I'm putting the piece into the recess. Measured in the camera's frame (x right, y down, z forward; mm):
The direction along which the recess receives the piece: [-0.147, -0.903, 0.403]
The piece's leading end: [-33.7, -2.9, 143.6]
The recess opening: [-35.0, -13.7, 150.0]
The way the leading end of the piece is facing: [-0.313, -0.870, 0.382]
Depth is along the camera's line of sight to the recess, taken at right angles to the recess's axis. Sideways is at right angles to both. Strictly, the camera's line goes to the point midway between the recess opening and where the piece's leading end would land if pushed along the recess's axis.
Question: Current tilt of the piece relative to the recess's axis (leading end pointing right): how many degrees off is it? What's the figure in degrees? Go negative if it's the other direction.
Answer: -10
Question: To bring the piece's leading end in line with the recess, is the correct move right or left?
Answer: Right
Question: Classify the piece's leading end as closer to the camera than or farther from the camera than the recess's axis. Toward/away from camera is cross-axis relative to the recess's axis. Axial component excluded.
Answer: Closer
